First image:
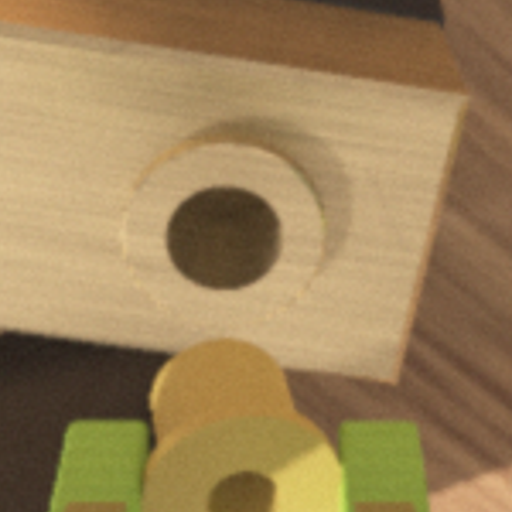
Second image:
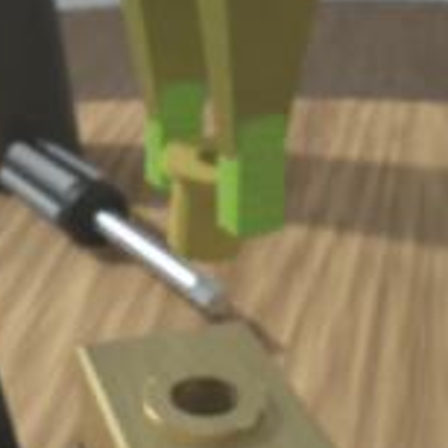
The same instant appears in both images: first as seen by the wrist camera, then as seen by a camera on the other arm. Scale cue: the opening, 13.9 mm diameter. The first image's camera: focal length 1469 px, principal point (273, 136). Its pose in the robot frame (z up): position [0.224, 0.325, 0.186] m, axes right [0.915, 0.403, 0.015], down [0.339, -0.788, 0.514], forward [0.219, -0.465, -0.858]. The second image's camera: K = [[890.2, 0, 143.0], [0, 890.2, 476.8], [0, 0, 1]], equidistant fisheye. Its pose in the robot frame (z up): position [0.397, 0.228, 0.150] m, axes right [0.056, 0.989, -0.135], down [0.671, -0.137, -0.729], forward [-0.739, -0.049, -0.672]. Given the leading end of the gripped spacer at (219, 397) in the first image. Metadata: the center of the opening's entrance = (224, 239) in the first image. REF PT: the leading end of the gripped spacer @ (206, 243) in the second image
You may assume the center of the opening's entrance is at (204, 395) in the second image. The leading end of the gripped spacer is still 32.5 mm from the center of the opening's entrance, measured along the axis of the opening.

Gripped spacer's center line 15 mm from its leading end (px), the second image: (214, 167)
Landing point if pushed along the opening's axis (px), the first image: (218, 242)
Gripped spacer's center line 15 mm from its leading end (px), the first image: (241, 490)
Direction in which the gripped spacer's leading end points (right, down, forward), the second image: [-0.05, 0.69, 0.72]

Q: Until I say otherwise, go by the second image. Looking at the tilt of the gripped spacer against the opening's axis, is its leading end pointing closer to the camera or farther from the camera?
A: Farther

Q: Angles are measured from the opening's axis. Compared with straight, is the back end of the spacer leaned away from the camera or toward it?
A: Toward the camera

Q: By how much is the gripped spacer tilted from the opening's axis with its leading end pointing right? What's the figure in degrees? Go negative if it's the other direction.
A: -4

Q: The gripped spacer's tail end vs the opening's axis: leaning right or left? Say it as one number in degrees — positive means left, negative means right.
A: -4

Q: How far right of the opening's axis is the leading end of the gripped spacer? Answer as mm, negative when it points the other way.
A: -0.7

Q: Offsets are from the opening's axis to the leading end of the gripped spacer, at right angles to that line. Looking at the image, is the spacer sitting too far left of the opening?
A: Yes
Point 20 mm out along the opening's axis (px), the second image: (208, 306)
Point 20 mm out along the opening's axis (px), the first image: (226, 327)
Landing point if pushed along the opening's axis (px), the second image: (200, 394)
